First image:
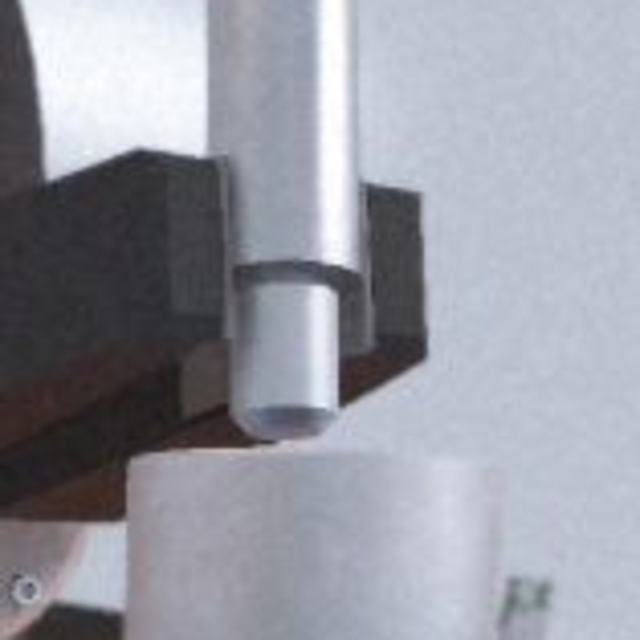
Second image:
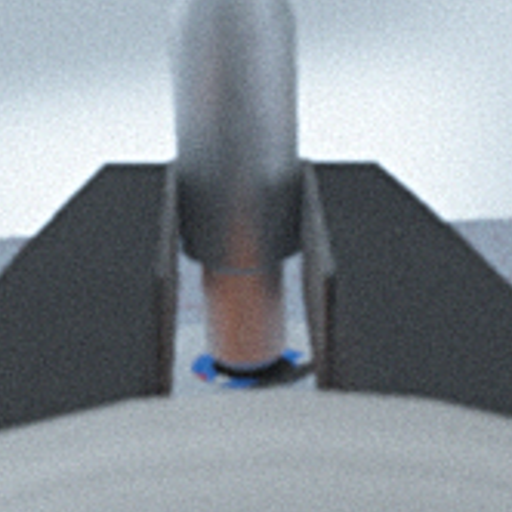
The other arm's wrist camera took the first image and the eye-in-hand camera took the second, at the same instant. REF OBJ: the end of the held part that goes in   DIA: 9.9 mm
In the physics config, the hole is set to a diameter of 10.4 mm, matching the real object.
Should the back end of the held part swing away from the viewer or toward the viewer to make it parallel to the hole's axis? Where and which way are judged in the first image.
toward

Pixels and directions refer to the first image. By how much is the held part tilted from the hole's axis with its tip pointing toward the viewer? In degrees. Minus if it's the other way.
6

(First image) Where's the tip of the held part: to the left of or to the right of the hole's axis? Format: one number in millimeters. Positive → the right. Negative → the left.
-2.1

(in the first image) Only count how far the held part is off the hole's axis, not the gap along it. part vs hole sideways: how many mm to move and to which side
2.1 mm, right

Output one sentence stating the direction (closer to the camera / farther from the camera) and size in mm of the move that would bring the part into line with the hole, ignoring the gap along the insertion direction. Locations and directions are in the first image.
Move it 4.6 mm closer to the camera.

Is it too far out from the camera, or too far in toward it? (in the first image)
Too far out from the camera, 4.6 mm.
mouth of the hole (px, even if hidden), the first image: x=307, y=465
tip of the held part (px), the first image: x=285, y=433
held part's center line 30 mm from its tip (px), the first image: x=282, y=111
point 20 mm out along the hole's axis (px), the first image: x=313, y=238
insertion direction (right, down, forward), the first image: [-0.02, 1.00, 0.06]
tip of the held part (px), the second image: x=246, y=355
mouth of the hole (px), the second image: x=252, y=366
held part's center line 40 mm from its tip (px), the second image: x=231, y=24
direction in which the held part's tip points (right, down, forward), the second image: [0.06, 0.95, 0.31]
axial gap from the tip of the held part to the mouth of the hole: 3.3 mm
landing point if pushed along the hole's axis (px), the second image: x=247, y=381
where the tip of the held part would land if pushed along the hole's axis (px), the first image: x=284, y=468

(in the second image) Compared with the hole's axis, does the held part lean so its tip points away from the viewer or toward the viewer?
away

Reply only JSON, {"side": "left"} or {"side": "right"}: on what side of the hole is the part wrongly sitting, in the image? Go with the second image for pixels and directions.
{"side": "left"}

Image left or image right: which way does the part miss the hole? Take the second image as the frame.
Image left
